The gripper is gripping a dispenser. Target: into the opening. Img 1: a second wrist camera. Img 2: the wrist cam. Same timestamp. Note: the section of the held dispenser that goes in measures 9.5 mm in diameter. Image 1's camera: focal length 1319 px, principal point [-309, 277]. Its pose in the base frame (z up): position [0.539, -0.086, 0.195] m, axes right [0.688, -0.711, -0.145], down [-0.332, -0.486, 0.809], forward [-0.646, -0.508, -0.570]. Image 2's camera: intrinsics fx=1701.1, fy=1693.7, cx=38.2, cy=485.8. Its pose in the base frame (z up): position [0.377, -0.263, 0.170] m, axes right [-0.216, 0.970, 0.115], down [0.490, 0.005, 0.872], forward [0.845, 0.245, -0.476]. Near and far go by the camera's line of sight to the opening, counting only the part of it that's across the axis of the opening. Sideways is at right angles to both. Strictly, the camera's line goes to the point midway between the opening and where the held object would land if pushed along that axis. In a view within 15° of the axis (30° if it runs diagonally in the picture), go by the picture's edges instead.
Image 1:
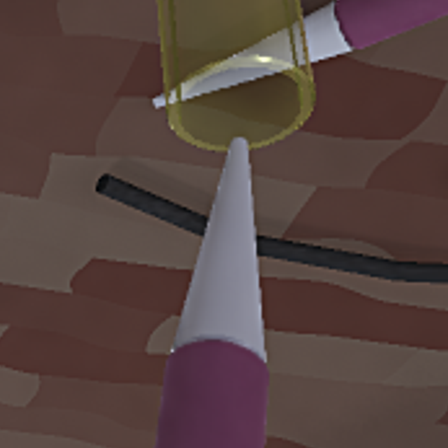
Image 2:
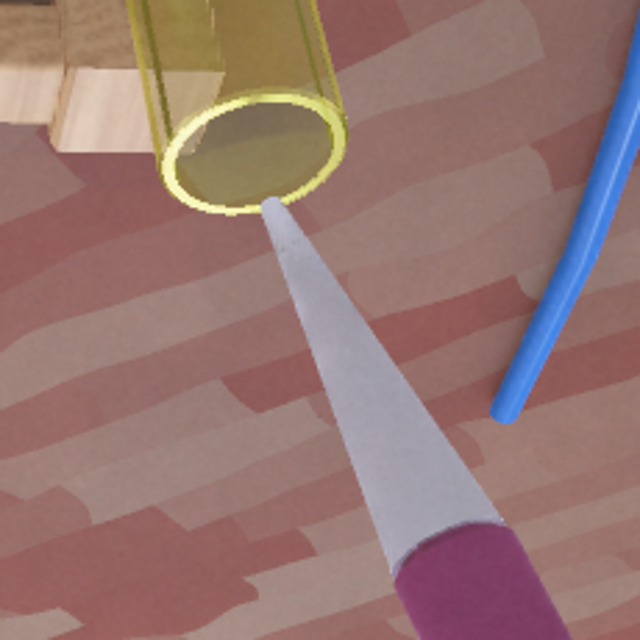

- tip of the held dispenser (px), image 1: [239, 143]
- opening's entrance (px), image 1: [239, 108]
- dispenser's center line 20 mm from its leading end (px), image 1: [227, 258]
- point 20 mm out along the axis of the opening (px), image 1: [255, 235]
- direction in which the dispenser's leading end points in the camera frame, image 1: [0.32, -0.71, 0.63]
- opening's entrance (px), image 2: [254, 156]
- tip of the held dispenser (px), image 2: [269, 203]
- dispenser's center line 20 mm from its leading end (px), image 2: [363, 385]
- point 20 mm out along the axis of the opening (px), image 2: [296, 342]
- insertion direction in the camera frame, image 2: [-0.12, -0.87, 0.48]
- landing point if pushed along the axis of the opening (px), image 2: [258, 153]
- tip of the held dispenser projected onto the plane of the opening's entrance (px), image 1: [234, 109]

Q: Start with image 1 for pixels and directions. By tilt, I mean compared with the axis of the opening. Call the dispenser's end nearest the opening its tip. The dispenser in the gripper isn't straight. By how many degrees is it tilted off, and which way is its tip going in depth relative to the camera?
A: 10°, tip away from the camera

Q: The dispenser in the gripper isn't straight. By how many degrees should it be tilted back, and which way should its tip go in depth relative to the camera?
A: 10°, tip toward the camera

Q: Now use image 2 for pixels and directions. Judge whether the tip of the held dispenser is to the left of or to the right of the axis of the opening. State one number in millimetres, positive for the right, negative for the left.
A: 0
